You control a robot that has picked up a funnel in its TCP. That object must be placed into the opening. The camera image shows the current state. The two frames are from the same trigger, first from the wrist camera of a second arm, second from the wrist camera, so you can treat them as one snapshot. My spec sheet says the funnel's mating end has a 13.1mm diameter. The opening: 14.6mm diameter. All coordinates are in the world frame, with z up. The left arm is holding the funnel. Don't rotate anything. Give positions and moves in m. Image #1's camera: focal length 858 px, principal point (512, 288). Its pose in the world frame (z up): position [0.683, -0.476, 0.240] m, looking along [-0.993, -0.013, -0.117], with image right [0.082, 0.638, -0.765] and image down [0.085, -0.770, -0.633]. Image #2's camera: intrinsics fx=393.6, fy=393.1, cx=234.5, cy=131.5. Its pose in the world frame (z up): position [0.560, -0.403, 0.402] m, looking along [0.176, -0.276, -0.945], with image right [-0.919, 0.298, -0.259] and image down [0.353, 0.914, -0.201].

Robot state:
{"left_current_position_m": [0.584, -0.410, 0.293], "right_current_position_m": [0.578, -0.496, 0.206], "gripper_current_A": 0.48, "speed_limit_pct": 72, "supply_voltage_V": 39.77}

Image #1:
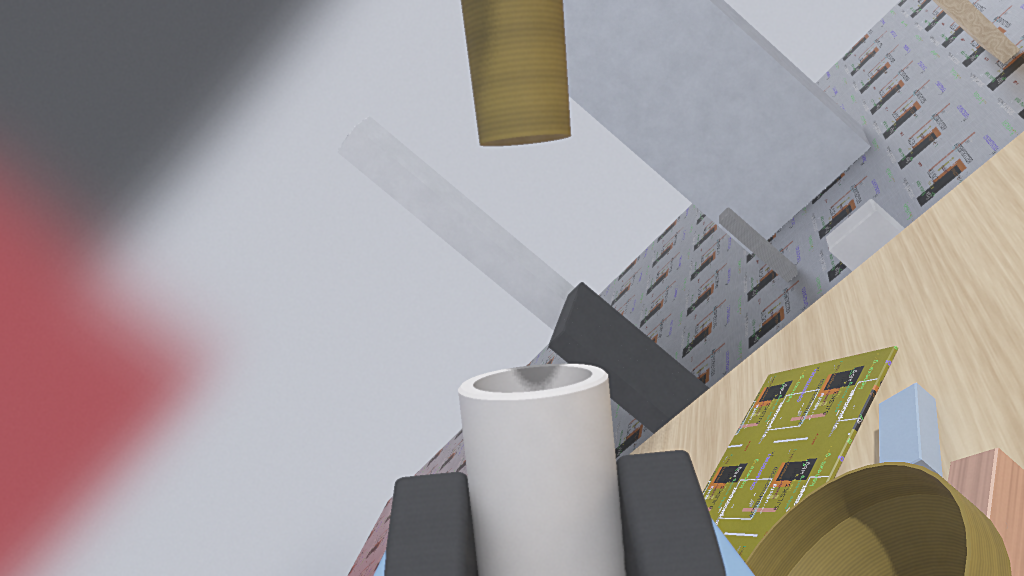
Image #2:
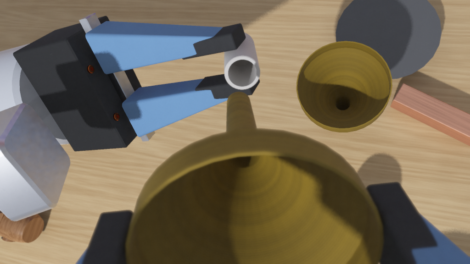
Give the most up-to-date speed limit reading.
72%
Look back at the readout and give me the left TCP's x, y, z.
[0.584, -0.410, 0.293]
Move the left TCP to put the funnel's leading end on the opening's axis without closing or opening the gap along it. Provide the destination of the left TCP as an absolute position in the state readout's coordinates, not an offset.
[0.580, -0.411, 0.294]
